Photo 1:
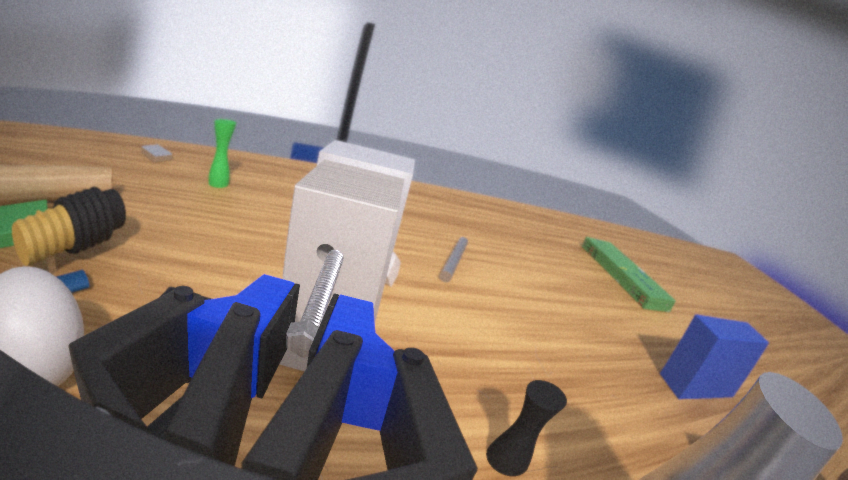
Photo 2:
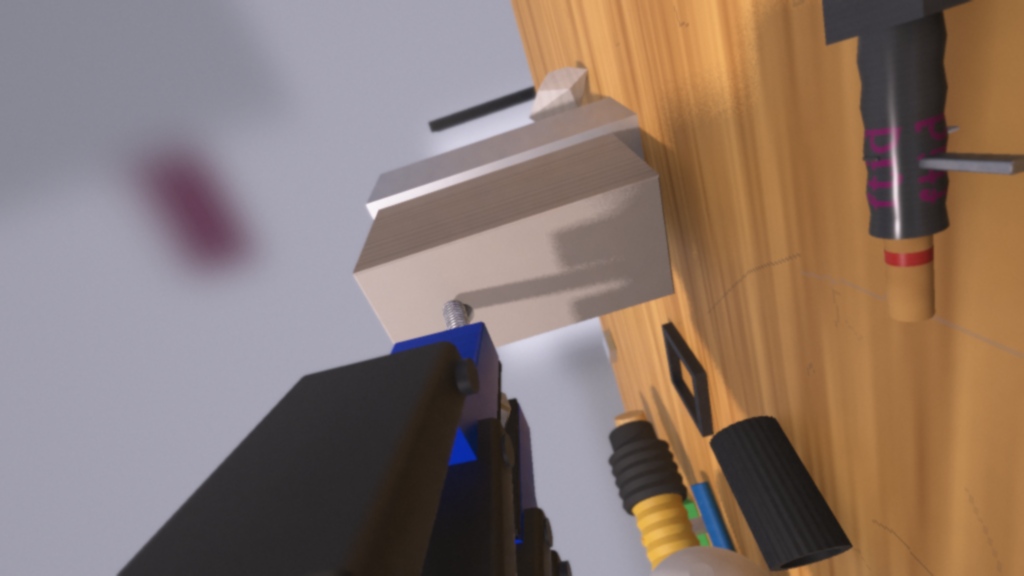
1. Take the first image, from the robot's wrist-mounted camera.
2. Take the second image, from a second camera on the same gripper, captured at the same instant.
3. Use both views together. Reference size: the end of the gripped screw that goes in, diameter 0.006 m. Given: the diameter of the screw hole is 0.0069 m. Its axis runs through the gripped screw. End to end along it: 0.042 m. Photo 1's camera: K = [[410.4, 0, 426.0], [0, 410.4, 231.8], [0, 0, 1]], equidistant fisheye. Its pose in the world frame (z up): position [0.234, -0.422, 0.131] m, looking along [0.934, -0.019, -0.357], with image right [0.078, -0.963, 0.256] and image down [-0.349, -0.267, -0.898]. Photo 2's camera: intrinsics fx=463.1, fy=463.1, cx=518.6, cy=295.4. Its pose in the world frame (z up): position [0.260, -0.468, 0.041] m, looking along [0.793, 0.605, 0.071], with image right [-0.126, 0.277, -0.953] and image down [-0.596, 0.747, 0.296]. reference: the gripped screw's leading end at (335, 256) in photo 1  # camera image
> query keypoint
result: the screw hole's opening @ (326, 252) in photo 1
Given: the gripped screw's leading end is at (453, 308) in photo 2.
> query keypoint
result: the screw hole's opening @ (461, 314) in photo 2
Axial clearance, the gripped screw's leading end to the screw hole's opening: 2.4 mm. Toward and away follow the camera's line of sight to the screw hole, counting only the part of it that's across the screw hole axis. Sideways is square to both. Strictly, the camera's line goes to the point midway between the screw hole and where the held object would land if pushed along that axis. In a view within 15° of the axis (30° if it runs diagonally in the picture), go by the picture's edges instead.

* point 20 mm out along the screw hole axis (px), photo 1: (311, 280)
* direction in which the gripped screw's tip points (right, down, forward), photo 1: [0.04, -0.51, 0.86]
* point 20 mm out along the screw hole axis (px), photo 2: (461, 362)
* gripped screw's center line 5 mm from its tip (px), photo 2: (456, 318)
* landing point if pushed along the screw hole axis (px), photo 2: (453, 303)
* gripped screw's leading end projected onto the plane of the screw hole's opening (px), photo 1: (337, 253)
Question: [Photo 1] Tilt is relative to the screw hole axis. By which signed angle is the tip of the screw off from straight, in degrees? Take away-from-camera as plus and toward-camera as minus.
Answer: -9°
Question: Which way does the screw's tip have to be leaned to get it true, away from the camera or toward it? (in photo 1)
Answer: Away
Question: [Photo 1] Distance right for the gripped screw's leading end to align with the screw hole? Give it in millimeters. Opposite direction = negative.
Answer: -4
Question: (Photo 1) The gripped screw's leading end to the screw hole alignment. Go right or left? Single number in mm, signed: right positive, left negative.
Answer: -4
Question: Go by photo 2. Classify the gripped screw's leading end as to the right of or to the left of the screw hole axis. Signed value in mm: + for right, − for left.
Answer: -2
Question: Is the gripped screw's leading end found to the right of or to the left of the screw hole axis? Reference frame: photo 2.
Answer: left
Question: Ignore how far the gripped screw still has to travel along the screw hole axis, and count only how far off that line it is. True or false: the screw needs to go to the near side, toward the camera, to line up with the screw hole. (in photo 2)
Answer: False
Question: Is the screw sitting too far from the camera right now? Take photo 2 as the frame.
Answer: No
